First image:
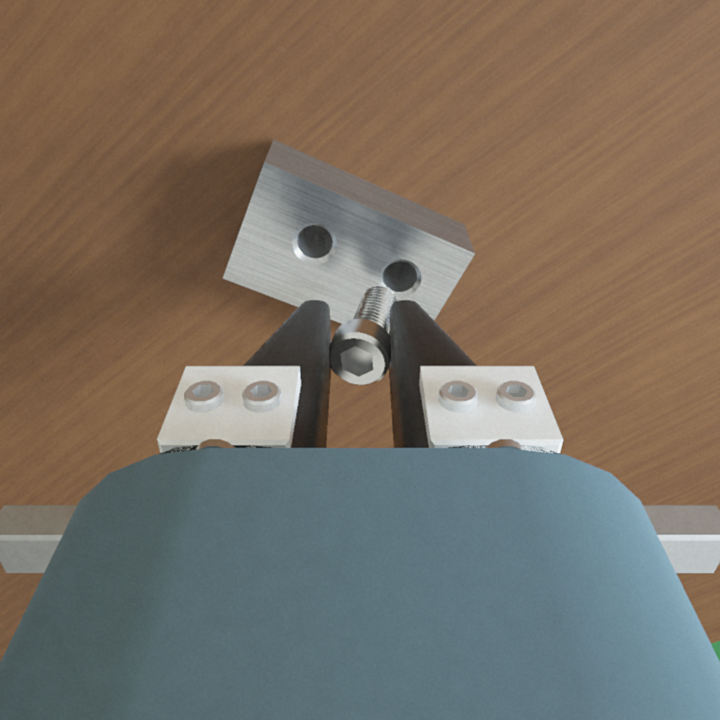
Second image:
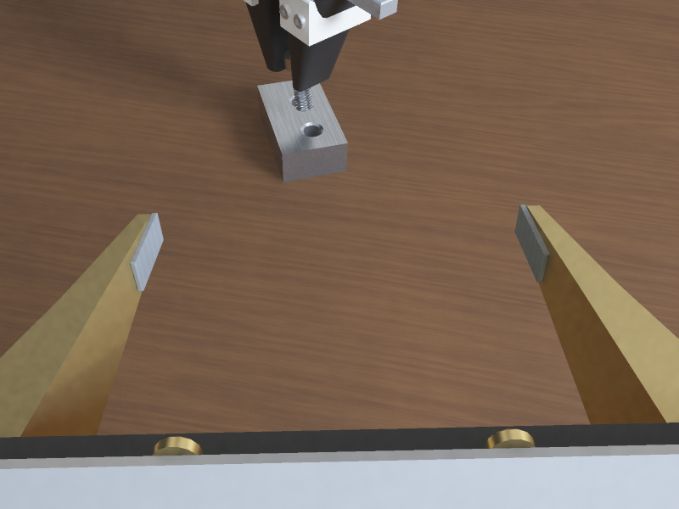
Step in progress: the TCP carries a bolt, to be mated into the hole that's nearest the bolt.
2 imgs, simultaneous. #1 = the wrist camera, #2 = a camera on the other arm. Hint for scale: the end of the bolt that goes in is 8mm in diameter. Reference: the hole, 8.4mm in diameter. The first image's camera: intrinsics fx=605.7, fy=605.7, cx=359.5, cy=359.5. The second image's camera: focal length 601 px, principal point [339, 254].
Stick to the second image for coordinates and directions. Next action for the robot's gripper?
Tilt the bolt's back end 6° to the right and 10° toward the viewer, pivoting on its tip. Move the bolt 0.0035 m to the right and 0.0037 m toward the viewer. Then guide it straight in.

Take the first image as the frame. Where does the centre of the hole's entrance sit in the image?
[399, 278]

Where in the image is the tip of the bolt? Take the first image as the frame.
[379, 299]

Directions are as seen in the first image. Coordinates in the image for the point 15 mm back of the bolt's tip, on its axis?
[367, 332]

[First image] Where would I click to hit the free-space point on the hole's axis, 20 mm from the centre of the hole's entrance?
[404, 322]

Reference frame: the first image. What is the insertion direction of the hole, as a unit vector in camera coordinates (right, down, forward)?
[0.00, -0.58, 0.82]

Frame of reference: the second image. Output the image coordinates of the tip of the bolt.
[304, 107]

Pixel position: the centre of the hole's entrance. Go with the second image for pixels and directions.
[312, 129]

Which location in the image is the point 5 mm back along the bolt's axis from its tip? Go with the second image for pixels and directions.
[303, 97]

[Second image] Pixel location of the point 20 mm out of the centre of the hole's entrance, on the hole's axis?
[312, 93]

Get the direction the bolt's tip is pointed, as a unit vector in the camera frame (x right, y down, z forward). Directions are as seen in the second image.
[0.07, 0.75, 0.66]

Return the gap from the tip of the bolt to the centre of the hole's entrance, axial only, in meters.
0.0094

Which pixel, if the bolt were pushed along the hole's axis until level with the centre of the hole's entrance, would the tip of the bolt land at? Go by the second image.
[304, 124]

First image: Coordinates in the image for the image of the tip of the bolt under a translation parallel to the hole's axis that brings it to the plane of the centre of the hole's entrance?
[378, 280]
